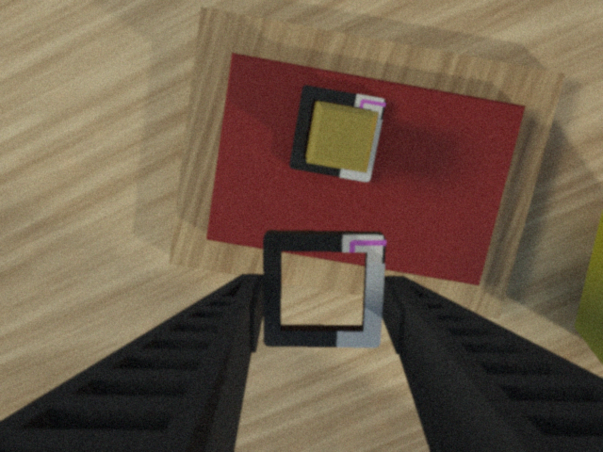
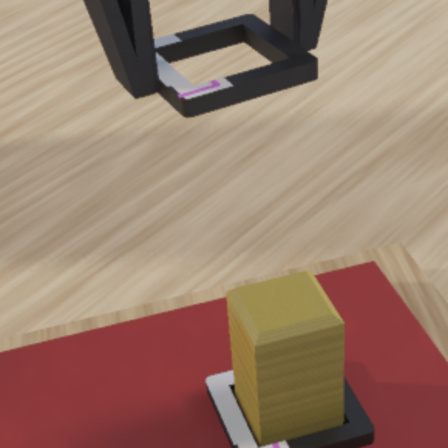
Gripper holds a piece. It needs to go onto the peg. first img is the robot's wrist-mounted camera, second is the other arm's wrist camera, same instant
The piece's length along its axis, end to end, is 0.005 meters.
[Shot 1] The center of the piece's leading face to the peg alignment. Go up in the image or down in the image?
up

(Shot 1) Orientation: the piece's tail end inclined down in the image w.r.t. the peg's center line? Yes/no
yes

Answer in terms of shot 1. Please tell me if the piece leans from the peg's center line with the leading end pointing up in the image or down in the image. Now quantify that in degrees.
2° up

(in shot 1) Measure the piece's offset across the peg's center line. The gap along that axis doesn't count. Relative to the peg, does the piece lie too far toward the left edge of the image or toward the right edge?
It lies too far toward the left edge.

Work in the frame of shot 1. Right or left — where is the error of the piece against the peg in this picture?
Left

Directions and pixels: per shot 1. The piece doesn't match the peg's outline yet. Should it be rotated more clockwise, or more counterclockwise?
It should be rotated more clockwise.

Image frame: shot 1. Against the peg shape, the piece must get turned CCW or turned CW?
CW
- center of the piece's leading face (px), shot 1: (322, 286)
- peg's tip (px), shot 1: (343, 137)
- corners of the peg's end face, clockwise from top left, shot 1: (322, 107), (373, 116), (363, 167), (313, 158)
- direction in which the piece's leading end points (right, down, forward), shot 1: [0.00, -0.24, 0.97]
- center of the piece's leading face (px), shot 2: (221, 72)
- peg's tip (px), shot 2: (283, 300)
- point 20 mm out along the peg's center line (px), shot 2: (280, 228)
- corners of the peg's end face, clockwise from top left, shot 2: (235, 287), (306, 270), (333, 313), (259, 332)
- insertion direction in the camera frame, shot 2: [0.04, 0.72, 0.69]
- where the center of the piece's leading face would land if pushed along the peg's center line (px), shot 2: (232, 205)
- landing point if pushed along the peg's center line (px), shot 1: (318, 253)

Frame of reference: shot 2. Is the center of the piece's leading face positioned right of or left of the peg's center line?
left

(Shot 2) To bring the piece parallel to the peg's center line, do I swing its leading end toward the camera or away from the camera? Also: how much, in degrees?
2° away
